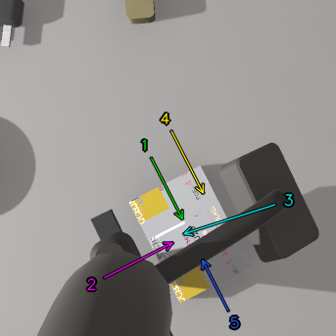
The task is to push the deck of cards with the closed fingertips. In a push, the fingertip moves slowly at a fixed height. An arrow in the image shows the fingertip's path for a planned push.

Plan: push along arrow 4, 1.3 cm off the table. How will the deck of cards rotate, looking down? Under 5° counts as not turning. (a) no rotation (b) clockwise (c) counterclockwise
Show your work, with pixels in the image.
The push goes from (171, 131) to (203, 192).
In the image, it goes mostly down.
The center of mass is at (190, 233).
The push's line passes right of the center of mass.
Pushing down, right of the center of mass, turns it clockwise.
Answer: b
